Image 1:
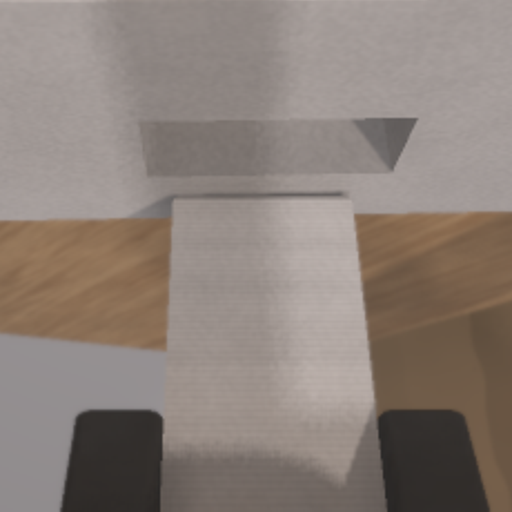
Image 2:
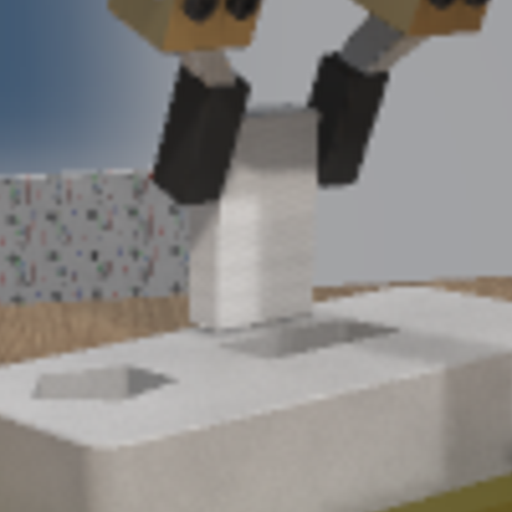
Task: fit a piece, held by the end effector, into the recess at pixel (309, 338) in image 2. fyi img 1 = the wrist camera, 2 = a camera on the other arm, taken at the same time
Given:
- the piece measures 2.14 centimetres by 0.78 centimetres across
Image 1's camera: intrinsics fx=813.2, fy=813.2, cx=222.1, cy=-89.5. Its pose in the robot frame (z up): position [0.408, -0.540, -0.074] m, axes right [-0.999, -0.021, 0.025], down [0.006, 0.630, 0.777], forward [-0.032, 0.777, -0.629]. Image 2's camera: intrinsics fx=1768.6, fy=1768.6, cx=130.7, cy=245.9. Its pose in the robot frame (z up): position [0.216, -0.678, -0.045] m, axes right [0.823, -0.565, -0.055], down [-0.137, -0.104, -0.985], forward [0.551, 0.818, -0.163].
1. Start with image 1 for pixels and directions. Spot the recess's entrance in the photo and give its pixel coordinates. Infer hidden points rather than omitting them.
(274, 149)
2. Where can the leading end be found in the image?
(261, 207)
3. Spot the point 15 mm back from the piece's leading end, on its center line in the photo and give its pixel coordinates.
(265, 339)
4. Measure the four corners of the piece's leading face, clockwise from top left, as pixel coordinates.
(178, 195), (345, 195), (339, 218), (180, 218)
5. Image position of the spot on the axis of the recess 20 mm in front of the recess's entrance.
(288, 355)
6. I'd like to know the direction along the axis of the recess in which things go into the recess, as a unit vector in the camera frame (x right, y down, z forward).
[-0.03, -0.78, 0.63]
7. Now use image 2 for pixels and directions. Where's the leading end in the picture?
(250, 320)
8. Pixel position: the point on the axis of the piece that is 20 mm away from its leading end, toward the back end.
(253, 207)
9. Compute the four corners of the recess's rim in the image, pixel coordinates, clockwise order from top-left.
(214, 345), (344, 318), (403, 330), (271, 359)
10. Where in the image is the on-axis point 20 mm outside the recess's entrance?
(304, 219)
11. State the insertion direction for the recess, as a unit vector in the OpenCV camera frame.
[0.05, 0.99, 0.16]
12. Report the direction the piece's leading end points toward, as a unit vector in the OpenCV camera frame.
[-0.01, 0.98, 0.21]
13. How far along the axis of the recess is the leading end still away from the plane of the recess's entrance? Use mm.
1 mm
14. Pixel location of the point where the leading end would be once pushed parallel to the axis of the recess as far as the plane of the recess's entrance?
(251, 323)
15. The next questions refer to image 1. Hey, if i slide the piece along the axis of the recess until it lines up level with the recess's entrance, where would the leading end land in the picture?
(260, 202)
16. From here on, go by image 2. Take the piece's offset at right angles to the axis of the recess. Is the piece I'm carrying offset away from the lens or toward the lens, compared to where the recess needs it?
It's offset away from the lens.
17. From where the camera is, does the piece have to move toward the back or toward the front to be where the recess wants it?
front
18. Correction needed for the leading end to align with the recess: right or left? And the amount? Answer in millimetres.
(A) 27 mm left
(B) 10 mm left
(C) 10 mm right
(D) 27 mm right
C
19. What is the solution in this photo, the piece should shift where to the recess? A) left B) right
B
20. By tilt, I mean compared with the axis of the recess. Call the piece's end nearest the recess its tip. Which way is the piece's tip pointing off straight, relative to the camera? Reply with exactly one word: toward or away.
away
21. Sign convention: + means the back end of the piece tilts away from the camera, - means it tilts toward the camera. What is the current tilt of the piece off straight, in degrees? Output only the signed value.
-2
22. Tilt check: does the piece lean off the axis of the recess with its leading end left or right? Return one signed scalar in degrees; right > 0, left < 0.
-4
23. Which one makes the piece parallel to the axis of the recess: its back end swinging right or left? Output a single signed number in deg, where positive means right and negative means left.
-4
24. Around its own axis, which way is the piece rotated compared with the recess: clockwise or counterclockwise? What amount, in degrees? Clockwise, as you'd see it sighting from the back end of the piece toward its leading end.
1° counterclockwise
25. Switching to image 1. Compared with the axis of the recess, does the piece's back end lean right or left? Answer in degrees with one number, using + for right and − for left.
-1
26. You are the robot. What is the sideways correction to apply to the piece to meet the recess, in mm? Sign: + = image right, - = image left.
+2 mm
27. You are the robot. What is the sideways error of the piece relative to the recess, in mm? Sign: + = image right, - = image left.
-2 mm
